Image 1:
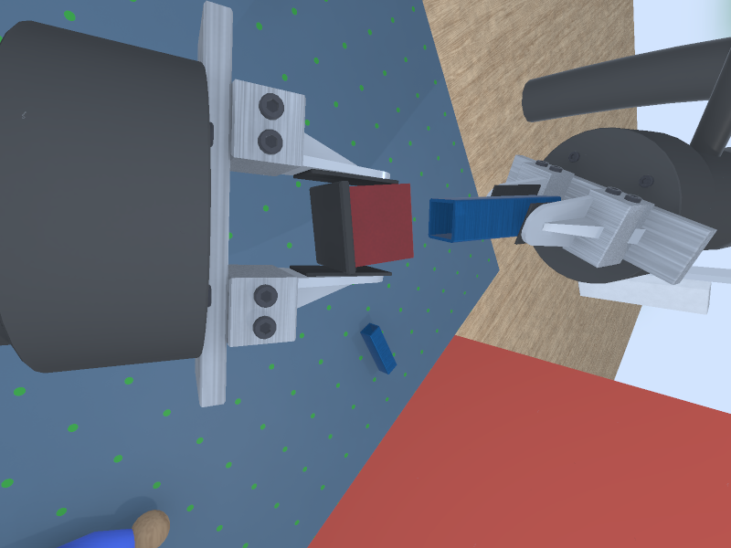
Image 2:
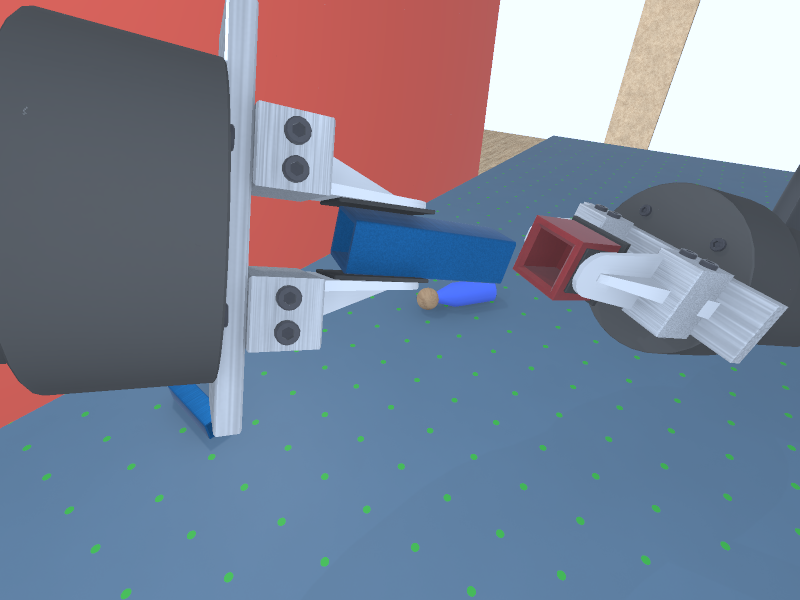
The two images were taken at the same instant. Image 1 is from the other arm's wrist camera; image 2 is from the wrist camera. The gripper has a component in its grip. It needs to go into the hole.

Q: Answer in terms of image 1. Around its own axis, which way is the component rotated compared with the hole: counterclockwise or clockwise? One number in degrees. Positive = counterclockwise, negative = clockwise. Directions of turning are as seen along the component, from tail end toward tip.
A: +5
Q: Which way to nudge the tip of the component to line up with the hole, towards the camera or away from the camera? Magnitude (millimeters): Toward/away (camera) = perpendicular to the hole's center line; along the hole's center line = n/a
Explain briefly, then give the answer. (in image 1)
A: Image 1: tip at (441, 220), hole at (393, 220)
Image 2: tip at (494, 255), hole at (543, 256)
Let g be the gap along the axis, d the offset away from image 1's camera, and s the offset downward in image 1
s ≈ 1.6 mm
In image 1 it looks 17.3 mm out along the axis: 0.85 g - 0.52 d = 17.3
In image 2 it looks 0.6 mm across the axis (down is positive): 0.87 d - 0.49 s = 0.6
Solving: g = 21.3 mm, d = 1.6 mm
Answer: Towards, 1.6 mm
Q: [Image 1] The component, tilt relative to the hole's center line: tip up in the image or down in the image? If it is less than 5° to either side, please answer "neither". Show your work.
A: Tip at (441, 220)
30 mm back along its center line: (501, 216)
If it were straight, that would be at (500, 213)
The difference has a component of 2.8 px down in the image
At about 2.51 px/mm, that's 2.8 / 2.51 = 1.1 mm
Its tail end leans asin(1.1 / 30) = 2° that way, so its tip points up in the image
Answer: neither
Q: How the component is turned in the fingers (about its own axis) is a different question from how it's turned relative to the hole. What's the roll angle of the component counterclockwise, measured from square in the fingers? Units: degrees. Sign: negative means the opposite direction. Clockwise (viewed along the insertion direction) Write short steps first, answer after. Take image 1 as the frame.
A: Across its tip, its midline runs from (440, 240) to (442, 199)
Square in the fingers, that would run from (436, 238) to (446, 200)
So it's rolled about 19° clockwise
Answer: -19
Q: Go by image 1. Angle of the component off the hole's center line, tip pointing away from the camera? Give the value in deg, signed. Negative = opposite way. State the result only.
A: +1
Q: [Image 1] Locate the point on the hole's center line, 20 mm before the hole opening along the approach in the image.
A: (440, 215)
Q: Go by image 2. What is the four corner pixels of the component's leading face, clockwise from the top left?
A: (489, 226), (517, 242), (500, 285), (475, 266)
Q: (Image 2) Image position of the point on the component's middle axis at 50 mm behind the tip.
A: (356, 239)
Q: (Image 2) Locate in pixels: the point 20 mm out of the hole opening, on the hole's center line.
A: (502, 253)
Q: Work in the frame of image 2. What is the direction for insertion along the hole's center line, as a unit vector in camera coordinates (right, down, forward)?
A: [0.87, 0.00, 0.49]
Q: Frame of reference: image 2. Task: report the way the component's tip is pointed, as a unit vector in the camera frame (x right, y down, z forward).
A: [0.88, 0.04, 0.48]
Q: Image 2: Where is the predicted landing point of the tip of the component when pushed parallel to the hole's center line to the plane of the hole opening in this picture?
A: (538, 258)
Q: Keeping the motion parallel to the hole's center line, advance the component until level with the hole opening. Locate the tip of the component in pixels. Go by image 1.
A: (391, 225)
